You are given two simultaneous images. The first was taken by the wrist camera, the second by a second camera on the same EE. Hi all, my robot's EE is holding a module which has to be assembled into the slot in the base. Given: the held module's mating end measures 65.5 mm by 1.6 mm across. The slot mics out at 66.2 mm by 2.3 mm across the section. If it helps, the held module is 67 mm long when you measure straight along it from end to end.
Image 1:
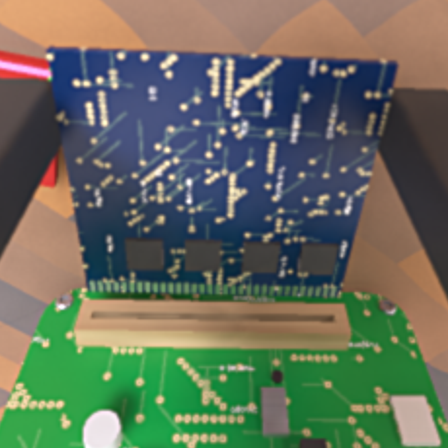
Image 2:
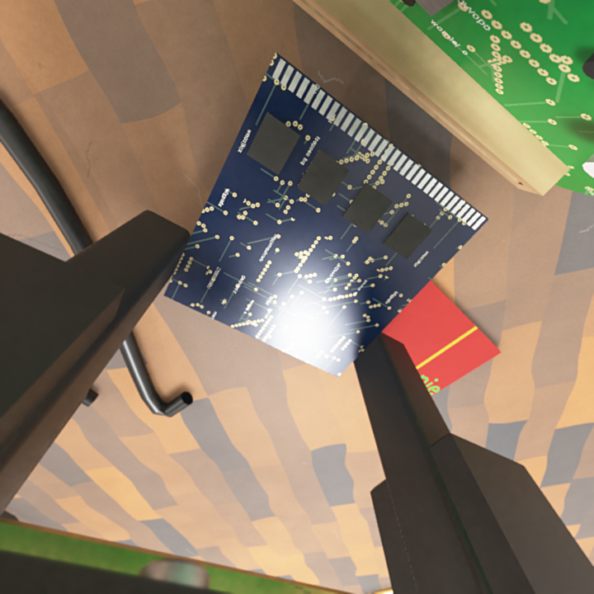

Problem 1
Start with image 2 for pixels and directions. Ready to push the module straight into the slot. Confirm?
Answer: Yes. It's lined up and straight, so slide it straight in.
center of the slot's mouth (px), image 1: (214, 316)
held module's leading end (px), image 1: (214, 292)
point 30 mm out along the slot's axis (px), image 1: (216, 237)
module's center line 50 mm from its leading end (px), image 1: (221, 132)
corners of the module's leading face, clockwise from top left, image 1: (93, 286), (333, 292), (334, 297), (92, 291)
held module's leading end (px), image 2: (395, 145)
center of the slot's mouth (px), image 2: (424, 103)
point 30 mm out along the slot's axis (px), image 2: (344, 219)
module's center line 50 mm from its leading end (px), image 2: (285, 300)
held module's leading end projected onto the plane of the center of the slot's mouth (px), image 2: (424, 103)
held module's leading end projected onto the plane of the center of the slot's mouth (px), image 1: (214, 315)
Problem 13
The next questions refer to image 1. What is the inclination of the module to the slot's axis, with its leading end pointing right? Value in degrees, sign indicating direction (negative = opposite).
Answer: -1
